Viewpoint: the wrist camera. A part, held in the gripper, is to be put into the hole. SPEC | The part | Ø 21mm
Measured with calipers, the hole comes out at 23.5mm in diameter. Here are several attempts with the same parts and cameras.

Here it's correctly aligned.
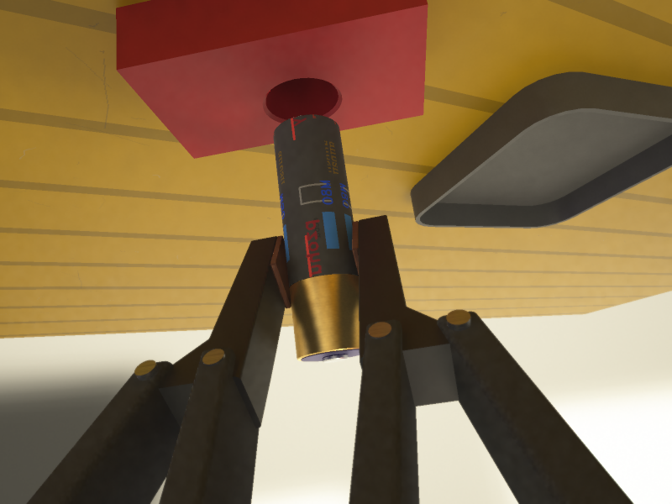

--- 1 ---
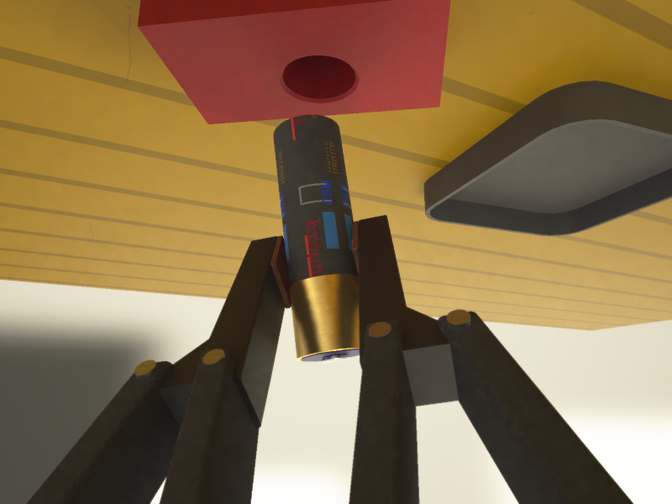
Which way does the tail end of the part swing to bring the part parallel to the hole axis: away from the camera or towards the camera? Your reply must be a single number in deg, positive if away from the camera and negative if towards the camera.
2
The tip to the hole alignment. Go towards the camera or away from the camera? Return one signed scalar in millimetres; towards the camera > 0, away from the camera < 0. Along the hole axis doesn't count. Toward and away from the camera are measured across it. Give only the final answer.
1.5
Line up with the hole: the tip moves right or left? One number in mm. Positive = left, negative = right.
-3.9
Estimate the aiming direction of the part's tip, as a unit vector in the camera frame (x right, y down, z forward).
[-0.13, -0.95, 0.30]

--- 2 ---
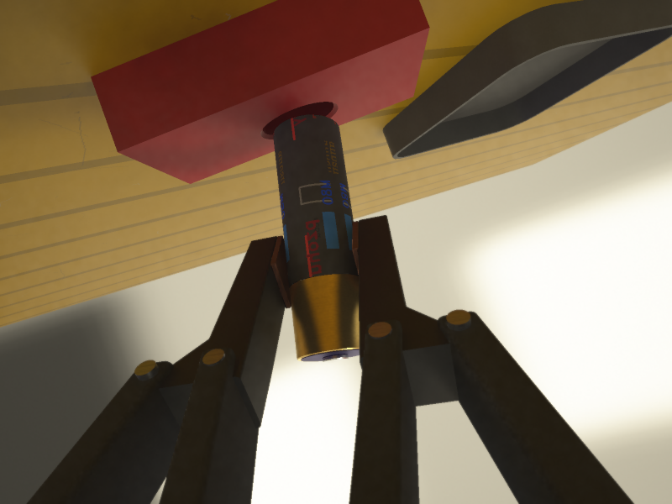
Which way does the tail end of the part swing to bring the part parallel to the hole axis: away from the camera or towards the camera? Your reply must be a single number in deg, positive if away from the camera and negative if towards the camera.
16
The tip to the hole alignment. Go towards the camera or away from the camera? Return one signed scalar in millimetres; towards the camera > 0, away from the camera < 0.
1.7
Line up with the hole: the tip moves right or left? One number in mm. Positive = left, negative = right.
0.8
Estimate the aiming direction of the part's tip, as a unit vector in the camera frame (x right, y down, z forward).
[-0.13, -0.95, 0.30]
